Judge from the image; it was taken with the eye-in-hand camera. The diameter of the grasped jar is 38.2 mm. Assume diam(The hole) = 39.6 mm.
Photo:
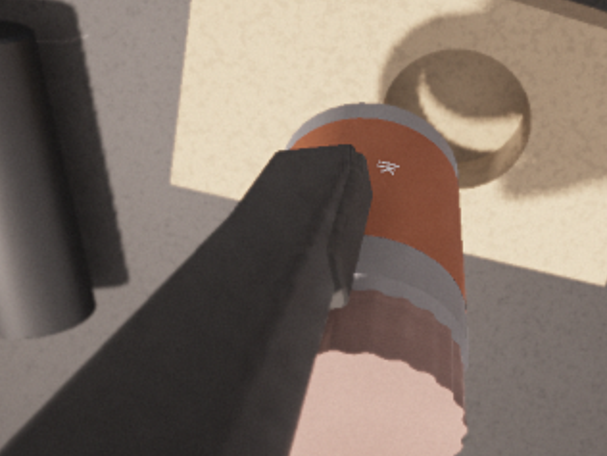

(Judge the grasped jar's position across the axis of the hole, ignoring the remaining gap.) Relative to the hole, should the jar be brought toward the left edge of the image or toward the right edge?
It should be brought toward the right edge.
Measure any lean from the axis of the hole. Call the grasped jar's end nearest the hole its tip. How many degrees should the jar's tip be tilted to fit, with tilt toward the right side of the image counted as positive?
3°
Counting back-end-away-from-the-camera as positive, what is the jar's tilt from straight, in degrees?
10 degrees
